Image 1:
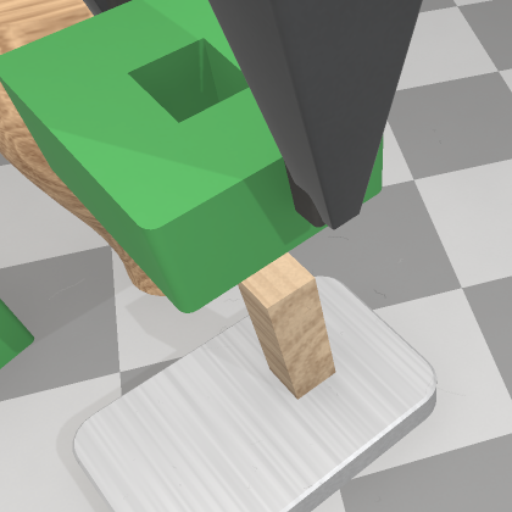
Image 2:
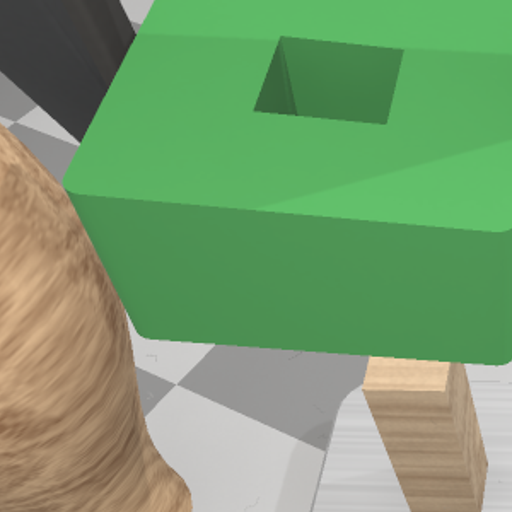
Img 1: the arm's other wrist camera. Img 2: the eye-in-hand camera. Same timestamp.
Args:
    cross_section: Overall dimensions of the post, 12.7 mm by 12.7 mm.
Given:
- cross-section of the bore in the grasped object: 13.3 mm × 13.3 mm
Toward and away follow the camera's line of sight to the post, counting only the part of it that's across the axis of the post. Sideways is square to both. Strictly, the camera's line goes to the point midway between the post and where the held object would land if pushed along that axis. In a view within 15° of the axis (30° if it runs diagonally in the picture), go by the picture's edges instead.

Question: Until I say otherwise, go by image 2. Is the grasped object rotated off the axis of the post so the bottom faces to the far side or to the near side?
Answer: far side

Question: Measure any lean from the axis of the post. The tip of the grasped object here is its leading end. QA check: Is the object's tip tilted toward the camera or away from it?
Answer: The tip is tilted 2.5° away from the camera.

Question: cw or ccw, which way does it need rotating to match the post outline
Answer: cw

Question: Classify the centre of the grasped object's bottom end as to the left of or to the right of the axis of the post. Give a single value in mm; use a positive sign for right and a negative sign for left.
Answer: -1.3

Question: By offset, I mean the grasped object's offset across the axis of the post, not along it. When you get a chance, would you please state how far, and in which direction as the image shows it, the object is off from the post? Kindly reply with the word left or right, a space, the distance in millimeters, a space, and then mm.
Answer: left 1.3 mm

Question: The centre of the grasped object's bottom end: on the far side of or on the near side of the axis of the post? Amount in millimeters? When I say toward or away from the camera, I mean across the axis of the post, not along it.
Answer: 4.7 mm to the near side

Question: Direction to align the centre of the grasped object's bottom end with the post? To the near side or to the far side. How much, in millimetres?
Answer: 4.7 mm to the far side
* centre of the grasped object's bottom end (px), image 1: [219, 176]
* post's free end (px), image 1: [274, 276]
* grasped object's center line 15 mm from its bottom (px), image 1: [199, 107]
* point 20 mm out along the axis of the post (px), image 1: [254, 208]
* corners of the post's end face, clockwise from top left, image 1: [234, 274], [281, 246], [315, 277], [267, 308]
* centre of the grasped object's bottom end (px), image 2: [357, 226]
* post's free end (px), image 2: [409, 358]
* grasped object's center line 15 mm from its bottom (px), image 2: [339, 121]
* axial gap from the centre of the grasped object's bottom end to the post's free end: 31.0 mm
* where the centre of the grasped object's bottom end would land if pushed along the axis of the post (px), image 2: [408, 382]
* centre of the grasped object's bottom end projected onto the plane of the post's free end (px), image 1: [257, 289]

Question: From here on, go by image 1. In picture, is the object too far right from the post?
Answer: No

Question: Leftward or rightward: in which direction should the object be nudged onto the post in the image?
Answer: Rightward

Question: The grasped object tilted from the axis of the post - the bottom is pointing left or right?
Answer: left

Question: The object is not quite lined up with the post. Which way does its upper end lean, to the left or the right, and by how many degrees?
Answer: To the right, 2.6°
